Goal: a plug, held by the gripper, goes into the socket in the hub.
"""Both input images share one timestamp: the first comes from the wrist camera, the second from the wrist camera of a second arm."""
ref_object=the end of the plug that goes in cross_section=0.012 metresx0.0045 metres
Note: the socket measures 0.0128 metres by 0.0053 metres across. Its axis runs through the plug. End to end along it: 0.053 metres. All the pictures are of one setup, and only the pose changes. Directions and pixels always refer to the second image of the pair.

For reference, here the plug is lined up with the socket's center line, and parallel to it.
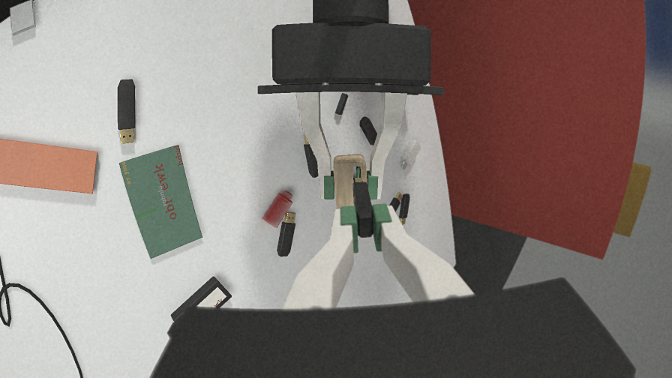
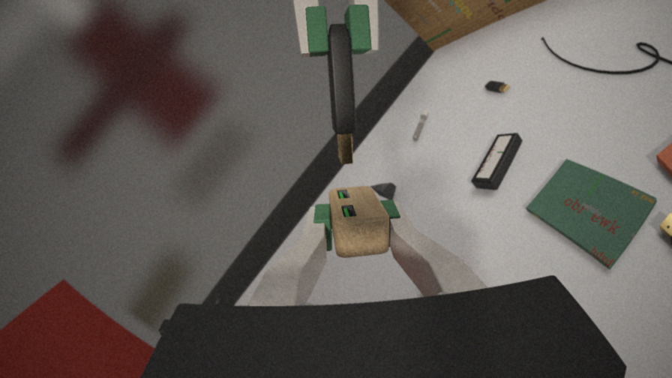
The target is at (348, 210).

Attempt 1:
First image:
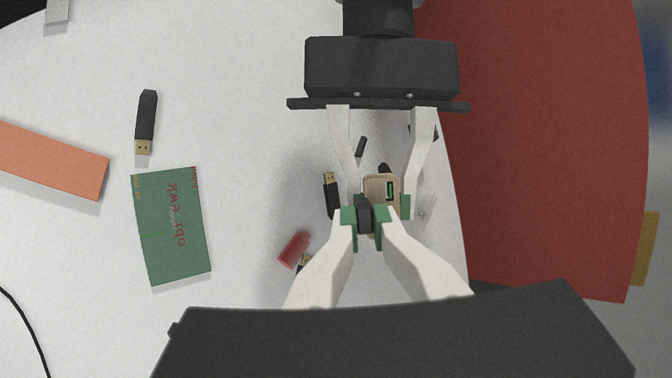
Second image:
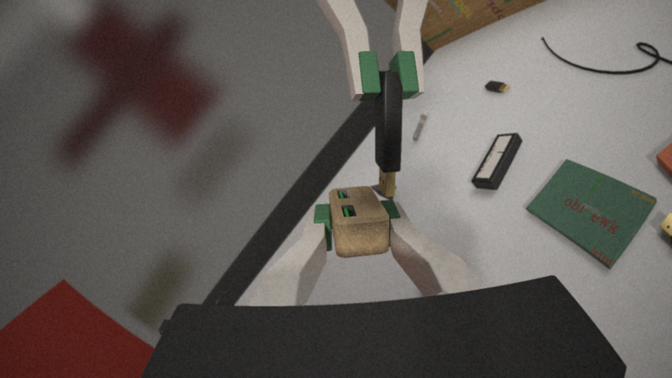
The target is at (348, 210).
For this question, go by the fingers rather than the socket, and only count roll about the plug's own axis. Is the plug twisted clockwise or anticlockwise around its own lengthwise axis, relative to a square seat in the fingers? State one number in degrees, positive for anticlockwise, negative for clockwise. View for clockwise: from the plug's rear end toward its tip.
2

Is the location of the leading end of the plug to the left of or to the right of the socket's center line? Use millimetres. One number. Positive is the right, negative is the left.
16.9

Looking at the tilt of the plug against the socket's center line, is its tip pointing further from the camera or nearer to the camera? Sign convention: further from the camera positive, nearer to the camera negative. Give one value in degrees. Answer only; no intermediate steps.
5

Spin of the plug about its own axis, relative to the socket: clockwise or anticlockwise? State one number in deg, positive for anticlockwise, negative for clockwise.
2
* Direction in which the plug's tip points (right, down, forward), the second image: [0.04, 0.91, 0.42]

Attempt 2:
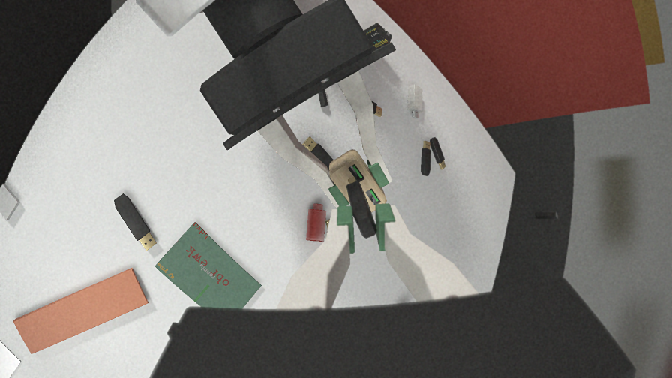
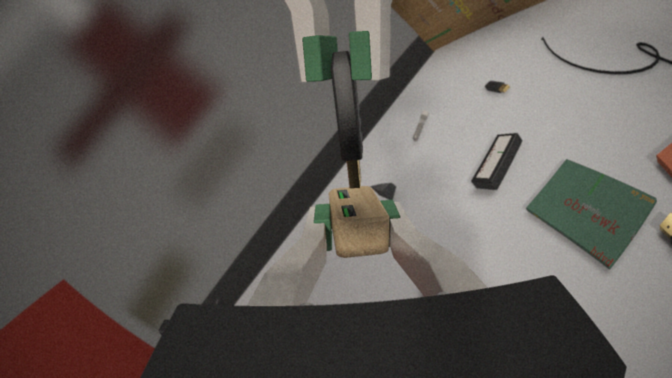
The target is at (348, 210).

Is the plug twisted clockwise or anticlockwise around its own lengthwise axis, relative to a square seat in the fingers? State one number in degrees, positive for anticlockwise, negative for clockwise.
19

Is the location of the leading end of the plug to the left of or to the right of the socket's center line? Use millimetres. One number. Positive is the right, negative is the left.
3.5

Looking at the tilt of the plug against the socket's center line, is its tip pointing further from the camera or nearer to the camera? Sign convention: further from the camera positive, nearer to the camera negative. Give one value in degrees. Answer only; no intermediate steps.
4

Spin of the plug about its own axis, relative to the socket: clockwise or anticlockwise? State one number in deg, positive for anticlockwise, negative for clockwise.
-11
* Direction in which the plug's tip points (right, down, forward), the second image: [0.12, 0.91, 0.39]

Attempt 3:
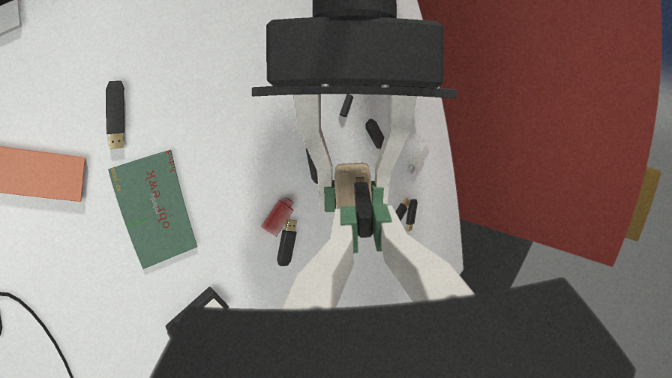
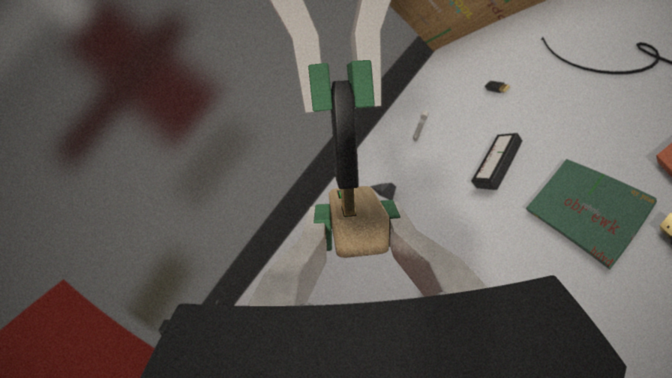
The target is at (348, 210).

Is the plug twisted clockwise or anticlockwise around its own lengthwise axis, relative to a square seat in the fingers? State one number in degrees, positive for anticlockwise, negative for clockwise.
0

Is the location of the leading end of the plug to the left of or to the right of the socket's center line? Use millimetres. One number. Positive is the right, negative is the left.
-0.1

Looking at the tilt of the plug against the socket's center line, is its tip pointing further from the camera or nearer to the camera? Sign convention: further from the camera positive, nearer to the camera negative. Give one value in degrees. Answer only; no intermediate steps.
0

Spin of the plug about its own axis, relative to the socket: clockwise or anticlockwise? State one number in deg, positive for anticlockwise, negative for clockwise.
0
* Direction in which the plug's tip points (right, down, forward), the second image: [0.07, 0.94, 0.34]

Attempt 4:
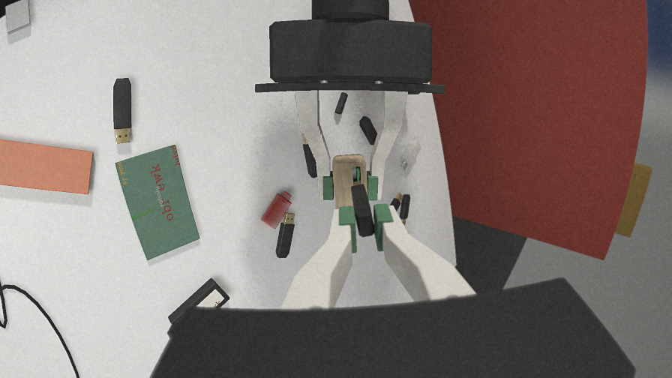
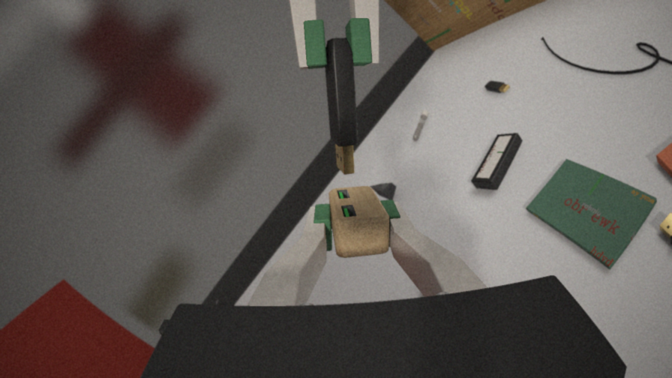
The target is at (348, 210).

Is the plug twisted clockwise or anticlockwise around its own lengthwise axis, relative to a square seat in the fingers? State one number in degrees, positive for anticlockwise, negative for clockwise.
8

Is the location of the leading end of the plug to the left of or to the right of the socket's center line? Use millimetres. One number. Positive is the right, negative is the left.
-0.3

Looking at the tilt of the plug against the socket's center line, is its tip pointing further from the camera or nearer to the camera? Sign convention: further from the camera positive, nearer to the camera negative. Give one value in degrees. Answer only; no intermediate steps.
3

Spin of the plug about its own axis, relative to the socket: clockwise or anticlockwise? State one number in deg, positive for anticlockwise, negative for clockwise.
8
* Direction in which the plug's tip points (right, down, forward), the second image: [0.07, 0.92, 0.39]
